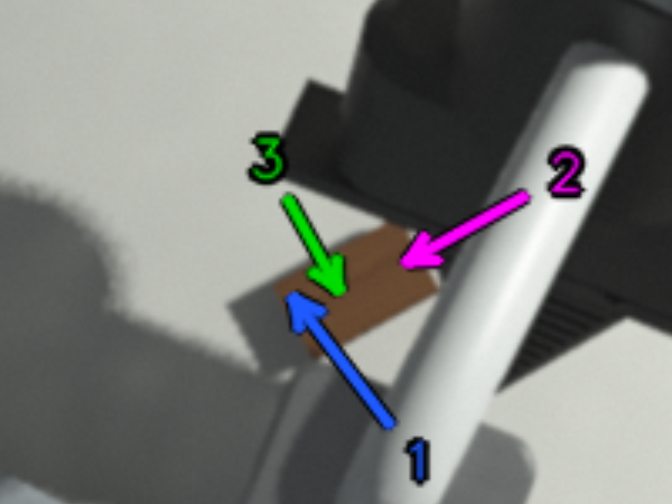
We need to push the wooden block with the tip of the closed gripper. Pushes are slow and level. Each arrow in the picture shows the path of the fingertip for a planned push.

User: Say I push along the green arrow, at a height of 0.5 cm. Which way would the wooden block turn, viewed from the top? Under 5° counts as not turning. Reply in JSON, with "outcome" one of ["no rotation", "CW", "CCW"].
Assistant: {"outcome": "CCW"}
